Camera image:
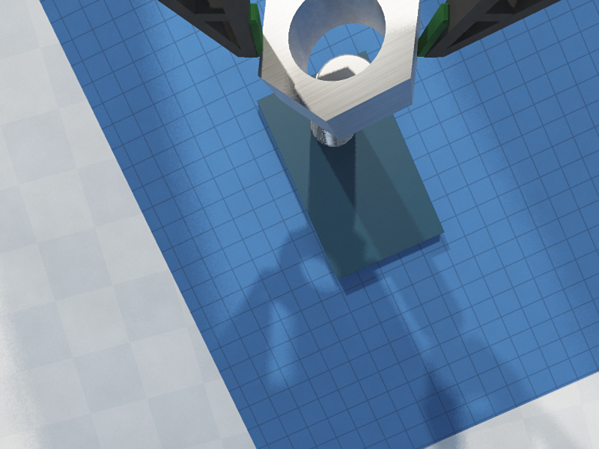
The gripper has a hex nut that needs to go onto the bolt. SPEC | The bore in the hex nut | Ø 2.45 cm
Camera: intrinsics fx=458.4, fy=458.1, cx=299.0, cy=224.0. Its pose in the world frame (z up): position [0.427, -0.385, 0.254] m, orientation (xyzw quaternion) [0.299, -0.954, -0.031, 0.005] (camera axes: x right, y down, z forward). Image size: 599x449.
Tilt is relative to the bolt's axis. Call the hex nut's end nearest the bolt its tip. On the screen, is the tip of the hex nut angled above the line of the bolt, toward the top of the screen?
No
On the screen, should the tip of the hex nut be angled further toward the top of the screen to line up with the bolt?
Yes
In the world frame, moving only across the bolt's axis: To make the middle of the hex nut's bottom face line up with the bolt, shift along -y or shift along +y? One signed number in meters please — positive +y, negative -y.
-0.001
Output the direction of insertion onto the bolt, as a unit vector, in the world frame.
[0.00, 0.00, -1.00]
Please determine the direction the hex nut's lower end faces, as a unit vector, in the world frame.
[-0.27, -0.05, -0.96]
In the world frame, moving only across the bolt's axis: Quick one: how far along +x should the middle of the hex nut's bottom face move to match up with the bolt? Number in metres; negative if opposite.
-0.002
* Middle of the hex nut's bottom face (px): [348, 64]
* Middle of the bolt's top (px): [348, 87]
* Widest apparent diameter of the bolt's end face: 64 px
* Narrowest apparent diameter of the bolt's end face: 62 px
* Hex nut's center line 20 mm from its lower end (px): [335, 33]
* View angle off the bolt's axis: 14.1 degrees
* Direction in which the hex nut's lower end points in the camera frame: [0.26, 0.06, 0.96]
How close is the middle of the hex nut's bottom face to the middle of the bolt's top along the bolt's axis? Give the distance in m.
Can't tell exactly from nearly end-on: roughly 0.021 to 0.039 m. A look from the side would settle it.
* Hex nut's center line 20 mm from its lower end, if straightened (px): [356, 41]
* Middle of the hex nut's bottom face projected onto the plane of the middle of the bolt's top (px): [341, 86]
